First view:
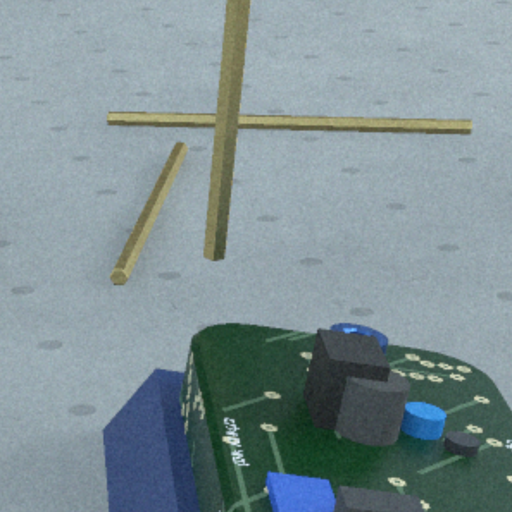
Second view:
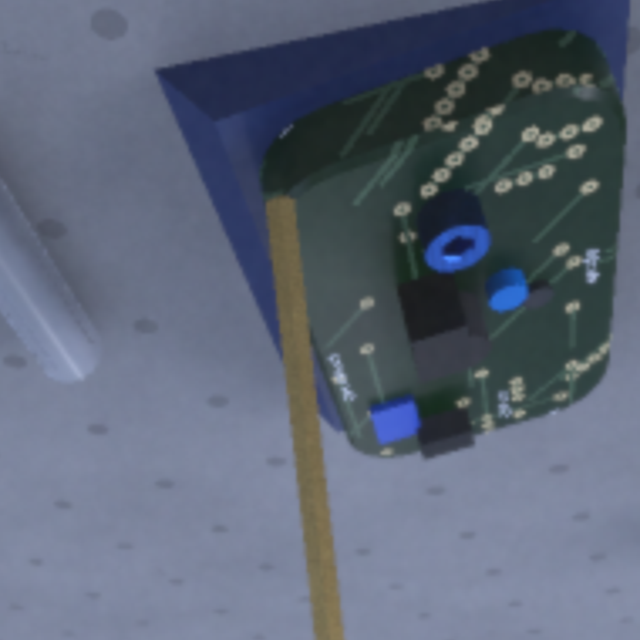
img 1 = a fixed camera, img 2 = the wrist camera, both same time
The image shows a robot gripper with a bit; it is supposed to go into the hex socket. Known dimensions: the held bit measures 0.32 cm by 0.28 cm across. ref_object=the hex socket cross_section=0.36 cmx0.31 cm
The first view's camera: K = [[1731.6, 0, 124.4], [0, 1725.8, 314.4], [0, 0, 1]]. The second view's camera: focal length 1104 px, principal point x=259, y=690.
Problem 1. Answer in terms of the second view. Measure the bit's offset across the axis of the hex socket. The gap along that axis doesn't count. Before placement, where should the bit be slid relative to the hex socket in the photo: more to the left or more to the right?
It should be slid more to the right.

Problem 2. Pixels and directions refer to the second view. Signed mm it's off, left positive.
16.5 mm

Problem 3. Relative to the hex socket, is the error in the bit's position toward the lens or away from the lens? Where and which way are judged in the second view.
Toward the lens

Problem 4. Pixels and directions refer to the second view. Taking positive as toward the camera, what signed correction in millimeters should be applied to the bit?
-17.8 mm

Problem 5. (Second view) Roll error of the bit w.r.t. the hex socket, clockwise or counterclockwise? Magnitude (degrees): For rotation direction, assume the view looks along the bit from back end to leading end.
Hard to tell from this view: somewhere between 42° clockwise and 5° clockwise. I'd look again from closer, or from another side.

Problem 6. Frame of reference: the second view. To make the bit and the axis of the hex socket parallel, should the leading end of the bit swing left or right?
left

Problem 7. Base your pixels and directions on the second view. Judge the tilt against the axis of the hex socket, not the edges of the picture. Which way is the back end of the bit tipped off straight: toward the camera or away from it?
The back end is tipped away from the camera.

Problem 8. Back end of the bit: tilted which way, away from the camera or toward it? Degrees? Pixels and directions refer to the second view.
Away from the camera, 12°
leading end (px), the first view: x=214, y=256
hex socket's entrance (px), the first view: x=359, y=334
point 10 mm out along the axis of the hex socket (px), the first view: x=377, y=258
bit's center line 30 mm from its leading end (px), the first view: x=234, y=44
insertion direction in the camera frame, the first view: [-0.17, 0.92, 0.35]
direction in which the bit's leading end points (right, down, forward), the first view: [-0.05, 0.84, 0.55]
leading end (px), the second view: x=279, y=202
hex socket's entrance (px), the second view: x=458, y=248
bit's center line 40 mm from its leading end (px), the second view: x=325, y=601
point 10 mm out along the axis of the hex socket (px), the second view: x=479, y=323
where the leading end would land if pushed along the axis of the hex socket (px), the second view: x=277, y=190
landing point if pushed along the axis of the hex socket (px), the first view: x=212, y=266
